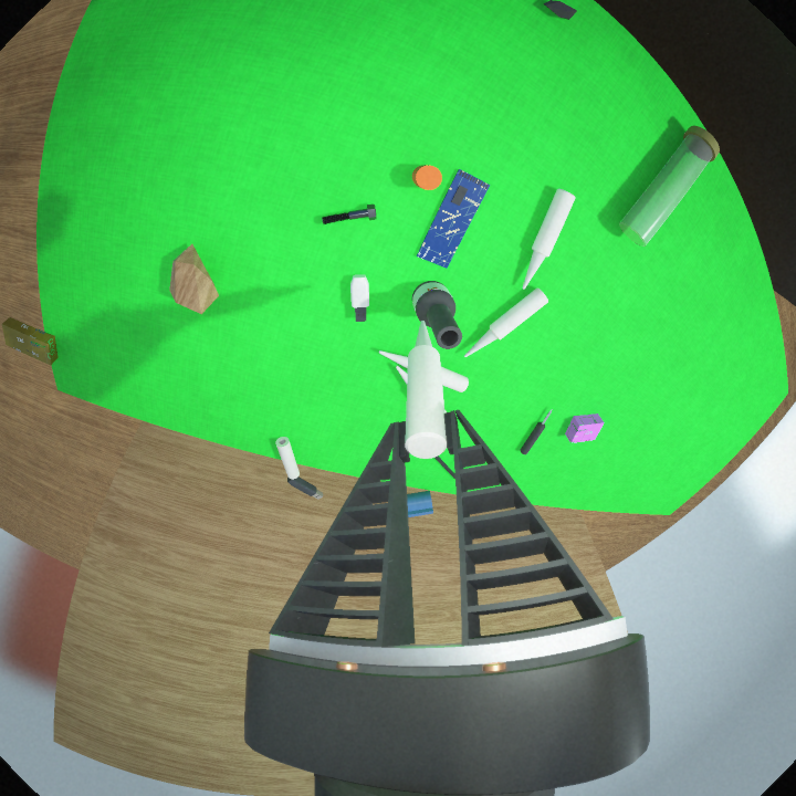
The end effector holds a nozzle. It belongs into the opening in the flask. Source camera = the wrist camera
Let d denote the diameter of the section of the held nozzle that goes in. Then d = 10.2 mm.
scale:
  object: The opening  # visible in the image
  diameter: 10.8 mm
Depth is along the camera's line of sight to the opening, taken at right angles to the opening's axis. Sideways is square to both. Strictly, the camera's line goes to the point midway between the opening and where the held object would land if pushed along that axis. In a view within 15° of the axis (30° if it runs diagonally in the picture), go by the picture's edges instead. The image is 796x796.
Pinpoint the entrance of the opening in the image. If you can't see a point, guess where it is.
(449, 338)

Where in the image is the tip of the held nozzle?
(422, 322)

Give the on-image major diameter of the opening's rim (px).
18 px

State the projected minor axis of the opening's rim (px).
15 px

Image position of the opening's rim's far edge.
(452, 345)

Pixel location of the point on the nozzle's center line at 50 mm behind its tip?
(424, 385)

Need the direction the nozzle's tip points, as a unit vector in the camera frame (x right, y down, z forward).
[0.04, -0.70, 0.71]

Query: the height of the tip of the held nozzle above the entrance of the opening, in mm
12 mm

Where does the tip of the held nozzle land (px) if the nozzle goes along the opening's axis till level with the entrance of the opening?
(419, 312)

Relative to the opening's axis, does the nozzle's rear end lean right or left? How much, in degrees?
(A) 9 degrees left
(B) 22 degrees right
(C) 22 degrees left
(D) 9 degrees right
A

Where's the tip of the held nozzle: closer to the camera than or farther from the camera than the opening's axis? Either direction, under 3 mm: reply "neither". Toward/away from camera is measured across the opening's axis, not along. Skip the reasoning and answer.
closer

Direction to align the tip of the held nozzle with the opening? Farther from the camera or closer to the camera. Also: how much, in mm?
farther, 24 mm
